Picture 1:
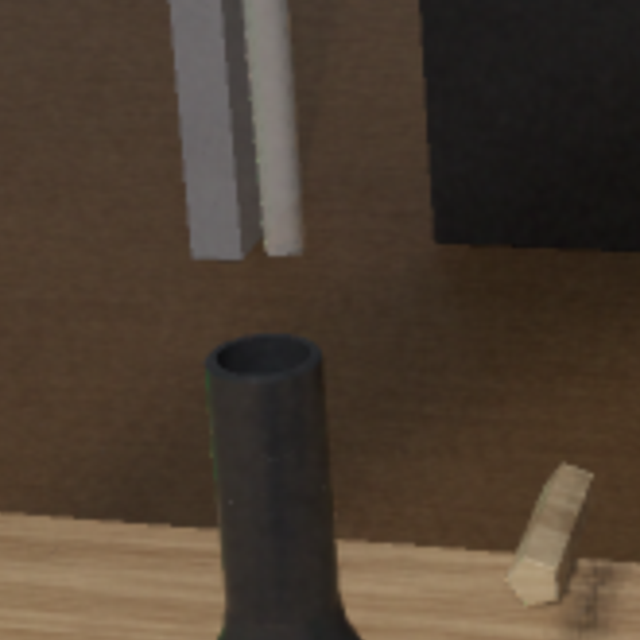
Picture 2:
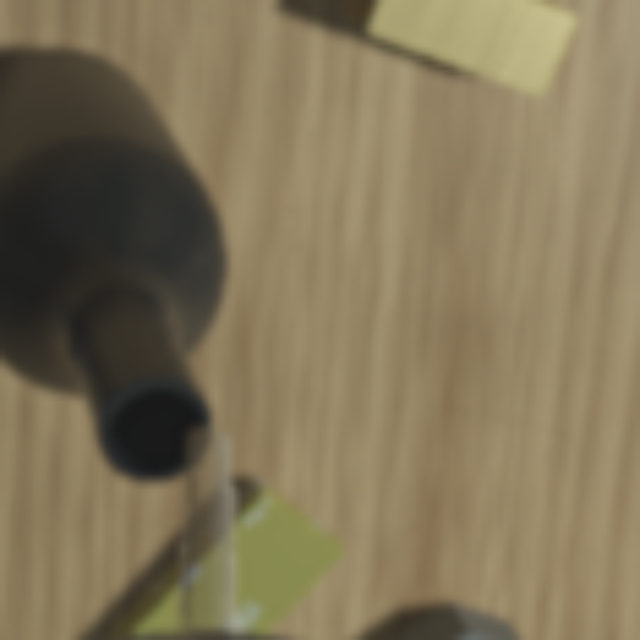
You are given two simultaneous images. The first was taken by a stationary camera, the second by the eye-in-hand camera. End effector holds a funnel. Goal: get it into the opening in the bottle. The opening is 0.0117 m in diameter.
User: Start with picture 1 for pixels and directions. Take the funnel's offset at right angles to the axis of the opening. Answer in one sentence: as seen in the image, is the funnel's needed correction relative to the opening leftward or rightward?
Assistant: Its needed correction is leftward.

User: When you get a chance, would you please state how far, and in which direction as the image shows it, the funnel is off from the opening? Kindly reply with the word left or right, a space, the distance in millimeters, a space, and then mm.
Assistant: right 3.7 mm

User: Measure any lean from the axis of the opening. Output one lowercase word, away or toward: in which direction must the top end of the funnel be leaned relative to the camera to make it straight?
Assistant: toward

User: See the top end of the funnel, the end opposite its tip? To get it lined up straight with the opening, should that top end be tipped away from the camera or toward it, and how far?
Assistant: Toward the camera, 11 degrees.

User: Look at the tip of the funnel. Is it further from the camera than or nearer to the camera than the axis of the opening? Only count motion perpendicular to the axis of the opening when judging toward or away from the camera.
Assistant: nearer
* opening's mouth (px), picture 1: (263, 355)
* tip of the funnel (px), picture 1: (285, 251)
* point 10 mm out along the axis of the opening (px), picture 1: (257, 280)
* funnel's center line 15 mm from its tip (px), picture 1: (275, 128)
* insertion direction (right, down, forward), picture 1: [0.07, 0.96, 0.27]
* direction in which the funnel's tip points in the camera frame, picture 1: [0.08, 0.99, 0.08]
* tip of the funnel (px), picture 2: (208, 444)
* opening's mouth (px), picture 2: (156, 432)
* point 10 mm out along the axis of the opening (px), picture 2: (169, 466)
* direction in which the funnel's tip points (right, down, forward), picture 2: [0.00, -0.49, 0.87]
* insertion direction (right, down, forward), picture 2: [-0.18, -0.43, 0.88]
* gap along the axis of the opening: 15.3 mm
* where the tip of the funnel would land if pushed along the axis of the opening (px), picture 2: (186, 392)
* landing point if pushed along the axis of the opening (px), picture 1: (294, 369)
